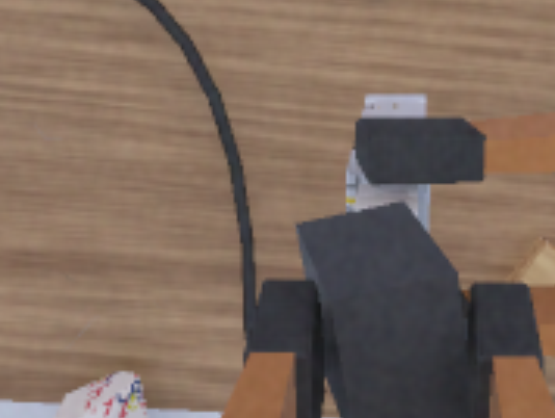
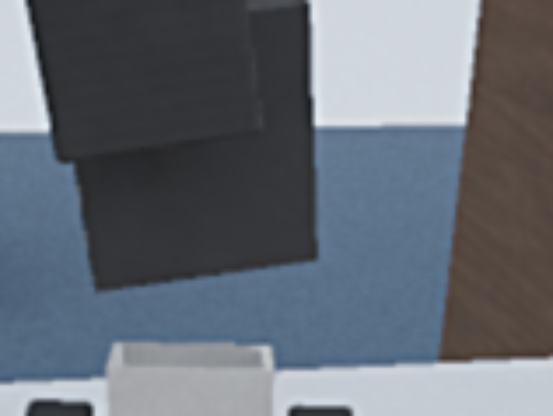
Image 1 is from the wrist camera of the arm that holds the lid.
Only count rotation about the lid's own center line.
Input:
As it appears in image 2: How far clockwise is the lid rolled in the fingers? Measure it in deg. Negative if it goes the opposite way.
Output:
-8.2
